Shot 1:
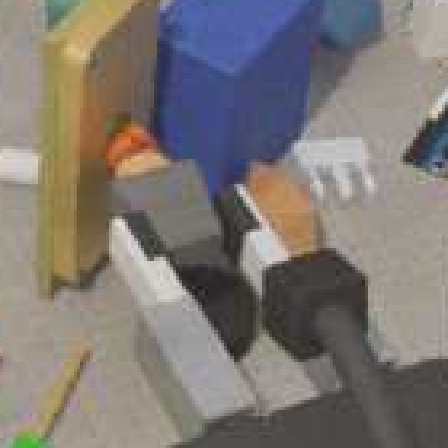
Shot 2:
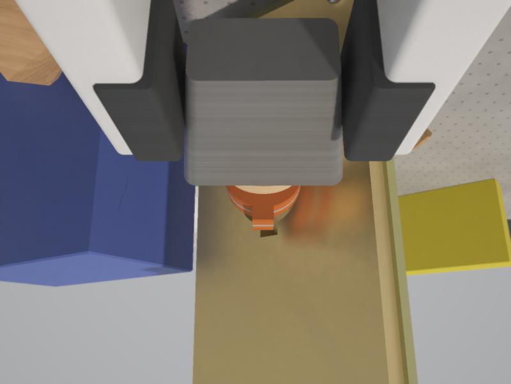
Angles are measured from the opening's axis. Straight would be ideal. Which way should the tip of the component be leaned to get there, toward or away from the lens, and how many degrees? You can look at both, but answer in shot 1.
Toward the lens, 24°
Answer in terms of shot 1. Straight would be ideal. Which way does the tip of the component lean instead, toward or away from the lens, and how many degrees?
Away from the lens, 24°
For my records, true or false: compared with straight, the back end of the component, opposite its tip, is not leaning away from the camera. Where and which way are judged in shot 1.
True
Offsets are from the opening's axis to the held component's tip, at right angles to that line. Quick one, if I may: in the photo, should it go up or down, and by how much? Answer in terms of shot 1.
Up, 1 mm
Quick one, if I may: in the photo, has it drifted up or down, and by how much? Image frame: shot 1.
Down, 1 mm
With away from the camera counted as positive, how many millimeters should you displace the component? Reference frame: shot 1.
2 mm
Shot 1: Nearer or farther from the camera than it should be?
nearer
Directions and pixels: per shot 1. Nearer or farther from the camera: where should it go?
farther
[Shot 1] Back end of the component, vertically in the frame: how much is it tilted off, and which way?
26°, down
